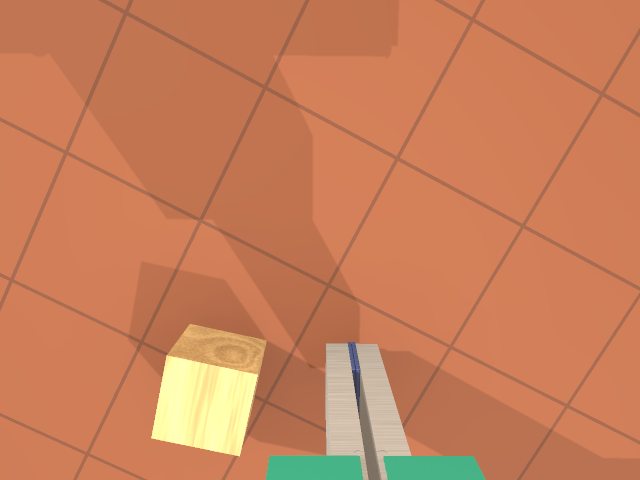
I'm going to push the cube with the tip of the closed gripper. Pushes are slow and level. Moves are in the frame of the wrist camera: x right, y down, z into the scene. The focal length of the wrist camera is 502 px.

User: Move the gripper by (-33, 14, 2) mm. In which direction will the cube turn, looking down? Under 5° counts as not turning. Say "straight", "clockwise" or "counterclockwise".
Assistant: clockwise

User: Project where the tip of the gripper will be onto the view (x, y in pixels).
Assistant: (239, 418)

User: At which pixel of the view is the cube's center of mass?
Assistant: (213, 385)

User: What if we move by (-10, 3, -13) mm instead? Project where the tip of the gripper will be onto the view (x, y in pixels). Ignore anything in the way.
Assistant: (315, 397)

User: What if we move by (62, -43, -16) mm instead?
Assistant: (589, 224)

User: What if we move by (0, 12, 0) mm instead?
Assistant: (350, 412)

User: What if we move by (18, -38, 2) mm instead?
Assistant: (410, 242)

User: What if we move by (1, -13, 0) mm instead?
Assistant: (353, 327)
